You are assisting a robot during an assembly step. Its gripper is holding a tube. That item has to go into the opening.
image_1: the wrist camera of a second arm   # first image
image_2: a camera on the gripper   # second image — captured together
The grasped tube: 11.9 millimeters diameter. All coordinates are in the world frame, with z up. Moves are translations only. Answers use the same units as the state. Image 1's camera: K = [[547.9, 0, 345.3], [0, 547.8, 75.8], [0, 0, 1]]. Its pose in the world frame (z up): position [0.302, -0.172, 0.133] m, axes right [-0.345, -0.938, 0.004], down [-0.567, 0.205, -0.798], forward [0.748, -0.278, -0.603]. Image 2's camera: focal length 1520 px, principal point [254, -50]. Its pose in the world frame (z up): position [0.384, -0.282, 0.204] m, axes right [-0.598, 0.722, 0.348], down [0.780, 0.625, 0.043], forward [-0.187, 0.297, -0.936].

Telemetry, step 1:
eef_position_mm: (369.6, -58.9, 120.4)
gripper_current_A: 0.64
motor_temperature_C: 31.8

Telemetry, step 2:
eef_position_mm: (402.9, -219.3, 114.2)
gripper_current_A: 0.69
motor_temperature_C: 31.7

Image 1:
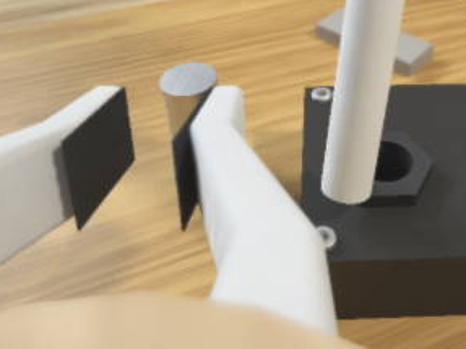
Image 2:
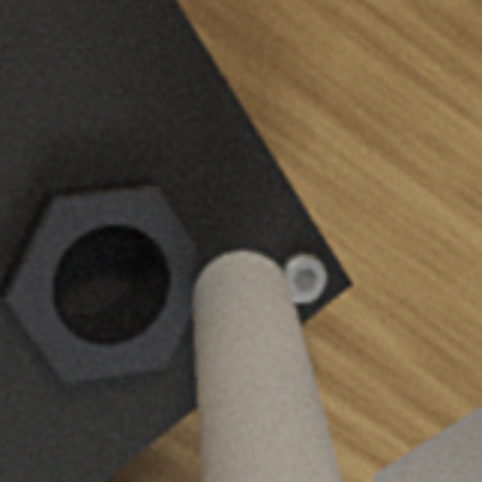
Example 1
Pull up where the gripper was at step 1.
(369.6, -58.9, 120.4)

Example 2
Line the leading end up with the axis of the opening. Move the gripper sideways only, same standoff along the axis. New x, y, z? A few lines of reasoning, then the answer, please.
Now at (402.9, -219.3, 114.2)
Move by (7.8, -13.6, 0.0)
x: 402.9 + 7.8 = 410.7
y: -219.3 - 13.6 = -232.9
z: 114.2 + 0.0 = 114.2
Final answer: (410.7, -232.9, 114.2)
